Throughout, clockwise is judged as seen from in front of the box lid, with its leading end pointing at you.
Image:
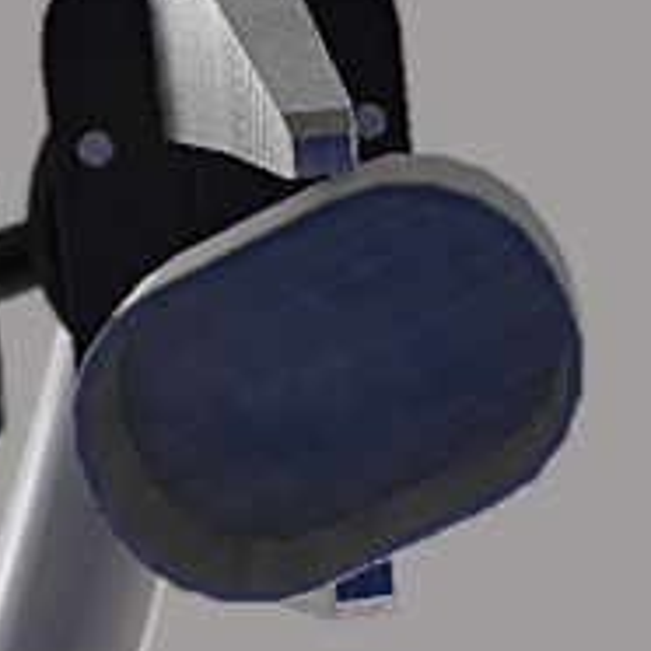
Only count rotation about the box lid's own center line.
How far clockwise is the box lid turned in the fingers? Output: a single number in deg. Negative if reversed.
-22
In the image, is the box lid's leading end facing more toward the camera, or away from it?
Toward
